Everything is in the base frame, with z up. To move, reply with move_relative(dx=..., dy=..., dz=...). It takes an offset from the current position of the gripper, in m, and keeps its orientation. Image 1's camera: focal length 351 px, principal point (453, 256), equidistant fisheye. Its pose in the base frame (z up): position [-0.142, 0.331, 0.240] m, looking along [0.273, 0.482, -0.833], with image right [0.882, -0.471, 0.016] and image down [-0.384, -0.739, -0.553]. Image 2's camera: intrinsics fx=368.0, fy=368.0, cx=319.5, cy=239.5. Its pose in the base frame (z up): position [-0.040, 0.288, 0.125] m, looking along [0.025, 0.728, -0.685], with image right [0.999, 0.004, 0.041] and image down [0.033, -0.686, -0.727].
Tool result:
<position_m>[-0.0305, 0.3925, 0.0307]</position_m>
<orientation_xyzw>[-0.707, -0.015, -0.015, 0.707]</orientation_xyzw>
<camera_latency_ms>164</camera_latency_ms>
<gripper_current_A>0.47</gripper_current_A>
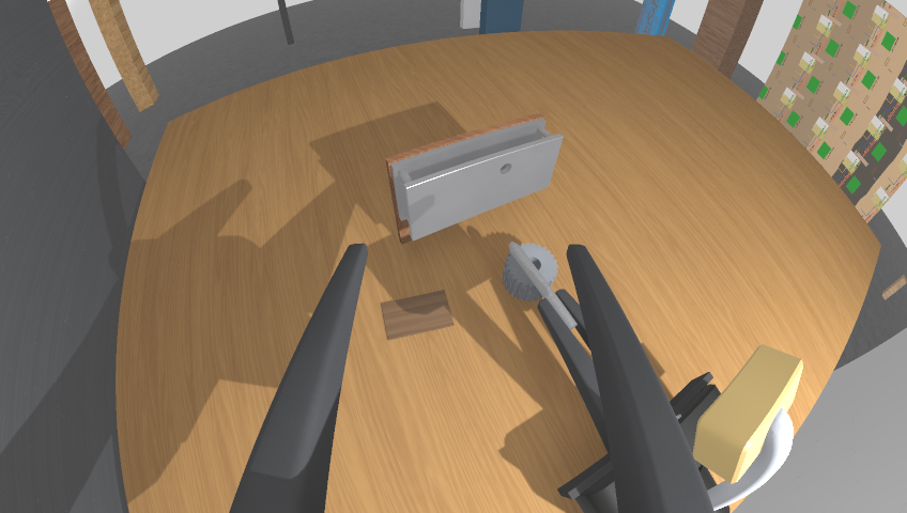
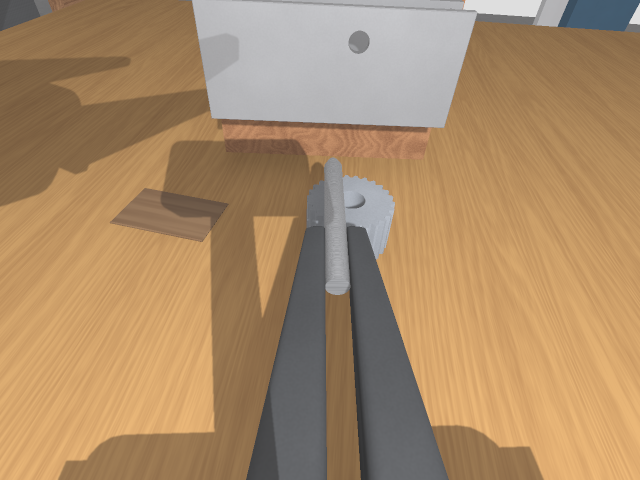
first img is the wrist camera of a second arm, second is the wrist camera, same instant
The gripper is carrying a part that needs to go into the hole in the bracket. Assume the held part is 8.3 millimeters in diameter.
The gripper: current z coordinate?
0.0307 m
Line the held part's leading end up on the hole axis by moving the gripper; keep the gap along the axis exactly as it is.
move_relative(dx=0.0100, dy=0.0000, dz=0.0438)
